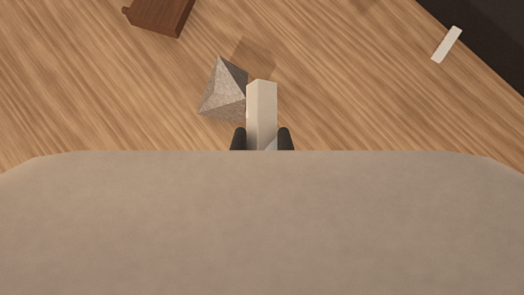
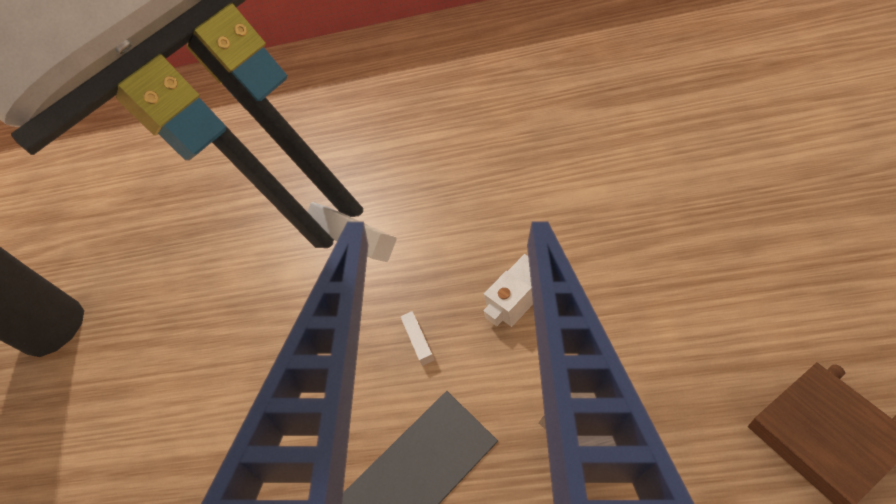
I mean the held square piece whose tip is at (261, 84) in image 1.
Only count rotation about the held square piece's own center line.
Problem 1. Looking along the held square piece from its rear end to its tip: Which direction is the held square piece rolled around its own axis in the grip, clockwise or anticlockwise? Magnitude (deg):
clockwise, 31°
